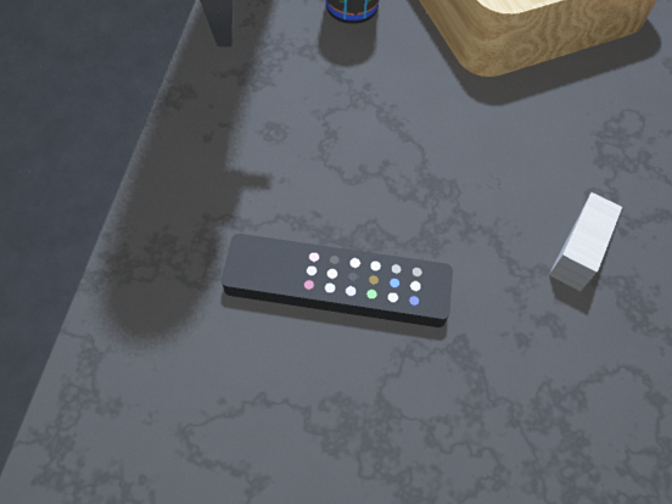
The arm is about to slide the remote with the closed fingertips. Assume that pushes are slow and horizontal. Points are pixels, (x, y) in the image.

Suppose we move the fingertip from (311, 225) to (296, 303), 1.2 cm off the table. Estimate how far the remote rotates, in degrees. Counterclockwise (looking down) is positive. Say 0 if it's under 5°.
31
